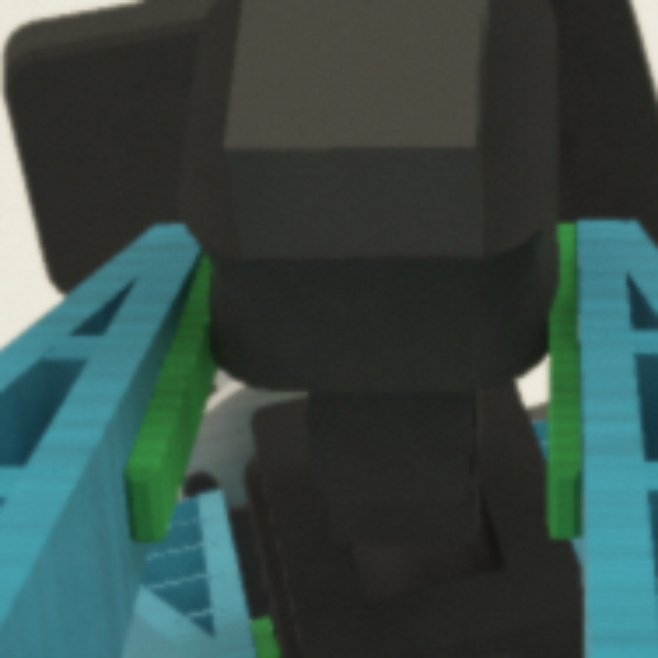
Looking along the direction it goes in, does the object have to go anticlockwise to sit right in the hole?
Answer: Yes

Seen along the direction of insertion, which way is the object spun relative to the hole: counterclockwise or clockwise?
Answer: It's spun clockwise.

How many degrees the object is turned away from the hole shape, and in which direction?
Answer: 15.0° clockwise
